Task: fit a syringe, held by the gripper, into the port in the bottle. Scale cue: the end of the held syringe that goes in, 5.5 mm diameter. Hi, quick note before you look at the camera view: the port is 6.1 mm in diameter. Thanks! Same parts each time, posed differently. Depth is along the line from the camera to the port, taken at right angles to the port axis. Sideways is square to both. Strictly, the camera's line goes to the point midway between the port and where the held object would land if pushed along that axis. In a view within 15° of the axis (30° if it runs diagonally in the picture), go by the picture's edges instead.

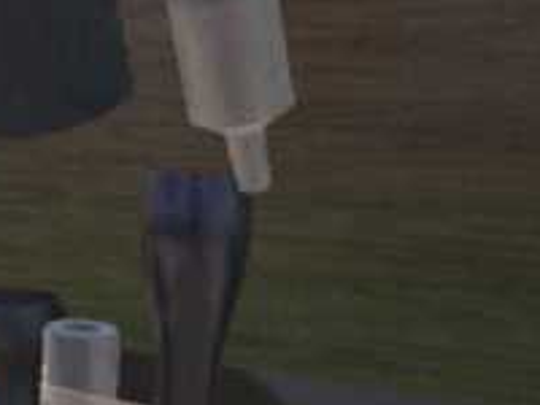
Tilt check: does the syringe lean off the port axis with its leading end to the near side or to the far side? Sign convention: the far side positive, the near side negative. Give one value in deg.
19
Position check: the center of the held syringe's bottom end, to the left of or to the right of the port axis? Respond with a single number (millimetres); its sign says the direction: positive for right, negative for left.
24.6
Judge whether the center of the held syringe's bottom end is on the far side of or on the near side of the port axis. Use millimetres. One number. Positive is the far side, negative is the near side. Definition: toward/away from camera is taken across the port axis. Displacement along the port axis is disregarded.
-3.5
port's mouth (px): (82, 327)
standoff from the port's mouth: 25.0 mm

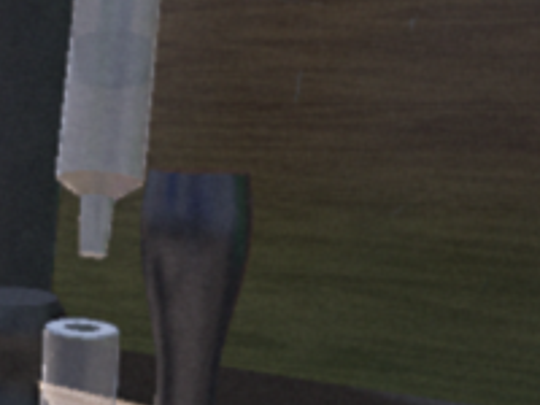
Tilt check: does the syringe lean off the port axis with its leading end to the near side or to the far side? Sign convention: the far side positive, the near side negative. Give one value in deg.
-18
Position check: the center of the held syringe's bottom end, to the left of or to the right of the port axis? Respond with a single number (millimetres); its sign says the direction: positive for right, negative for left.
1.1
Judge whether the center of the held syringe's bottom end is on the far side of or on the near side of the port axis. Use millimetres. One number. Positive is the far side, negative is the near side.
1.1
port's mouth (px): (82, 327)
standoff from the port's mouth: 12.2 mm

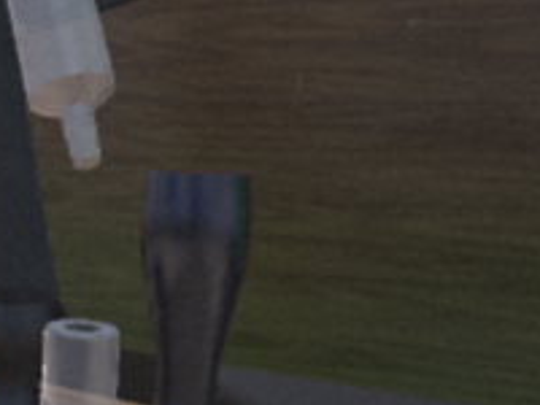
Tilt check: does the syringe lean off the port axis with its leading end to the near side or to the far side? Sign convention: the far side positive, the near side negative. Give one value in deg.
-29
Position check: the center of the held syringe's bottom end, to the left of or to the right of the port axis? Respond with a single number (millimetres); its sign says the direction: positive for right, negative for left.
-0.3
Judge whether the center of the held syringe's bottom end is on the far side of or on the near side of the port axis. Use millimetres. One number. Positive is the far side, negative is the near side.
-2.3
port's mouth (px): (82, 327)
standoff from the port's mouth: 27.7 mm

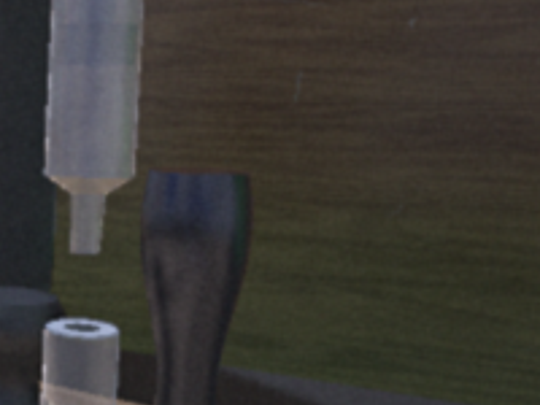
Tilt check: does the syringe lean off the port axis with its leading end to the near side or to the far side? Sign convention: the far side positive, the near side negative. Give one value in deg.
-2
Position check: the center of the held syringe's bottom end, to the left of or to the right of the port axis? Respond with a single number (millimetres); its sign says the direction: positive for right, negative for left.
0.0
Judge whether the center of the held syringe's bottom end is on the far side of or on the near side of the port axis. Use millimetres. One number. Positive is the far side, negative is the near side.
0.0
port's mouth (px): (82, 327)
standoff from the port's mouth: 12.8 mm

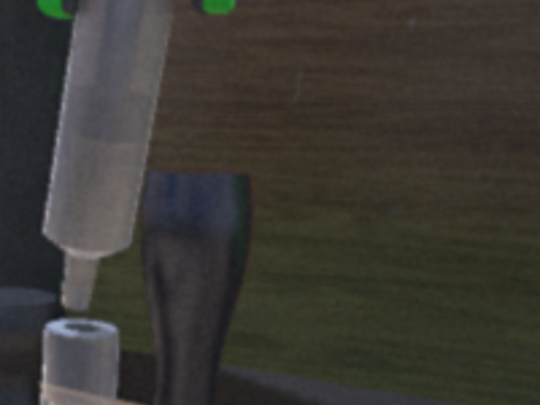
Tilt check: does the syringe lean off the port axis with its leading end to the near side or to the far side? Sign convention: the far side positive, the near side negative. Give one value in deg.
12
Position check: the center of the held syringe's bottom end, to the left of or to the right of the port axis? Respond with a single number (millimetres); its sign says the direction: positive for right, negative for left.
-1.3
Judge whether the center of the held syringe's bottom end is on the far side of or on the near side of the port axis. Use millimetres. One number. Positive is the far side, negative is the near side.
4.6
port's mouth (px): (82, 327)
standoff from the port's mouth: 2.8 mm
